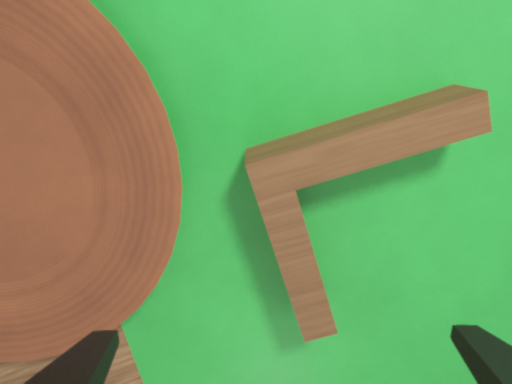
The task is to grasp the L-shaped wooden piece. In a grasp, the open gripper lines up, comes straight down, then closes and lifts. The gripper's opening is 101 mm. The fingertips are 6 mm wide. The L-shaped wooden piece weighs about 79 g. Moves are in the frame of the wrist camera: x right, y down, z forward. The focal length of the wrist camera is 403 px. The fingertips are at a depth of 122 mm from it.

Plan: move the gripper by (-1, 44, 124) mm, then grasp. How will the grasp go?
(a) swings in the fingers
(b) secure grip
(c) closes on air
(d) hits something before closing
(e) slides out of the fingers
c
